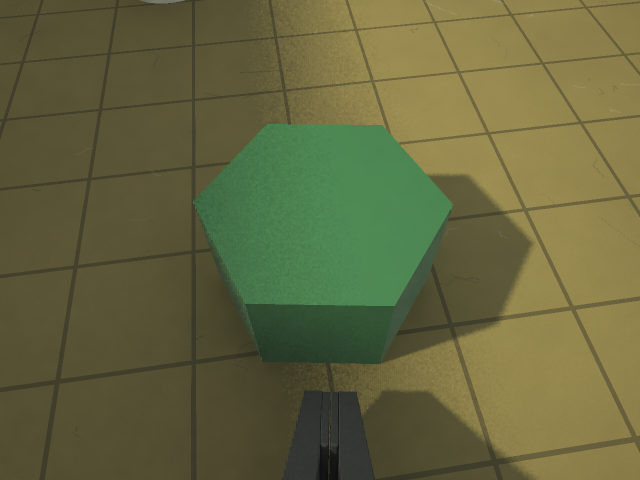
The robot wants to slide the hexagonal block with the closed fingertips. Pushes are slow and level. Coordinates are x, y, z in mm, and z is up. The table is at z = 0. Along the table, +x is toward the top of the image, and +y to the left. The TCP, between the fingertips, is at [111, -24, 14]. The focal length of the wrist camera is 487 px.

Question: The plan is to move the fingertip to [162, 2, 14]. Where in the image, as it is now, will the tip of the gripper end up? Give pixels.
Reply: [241, 254]

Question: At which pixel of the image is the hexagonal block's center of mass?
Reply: [322, 242]

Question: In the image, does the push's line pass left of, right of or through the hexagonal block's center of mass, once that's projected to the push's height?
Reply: Left of it

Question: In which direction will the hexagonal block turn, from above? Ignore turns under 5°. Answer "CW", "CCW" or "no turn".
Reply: CW

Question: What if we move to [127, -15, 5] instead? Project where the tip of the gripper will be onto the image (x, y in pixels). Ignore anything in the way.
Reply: [296, 377]

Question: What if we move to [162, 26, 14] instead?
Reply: [165, 256]

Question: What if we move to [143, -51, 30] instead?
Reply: [435, 286]
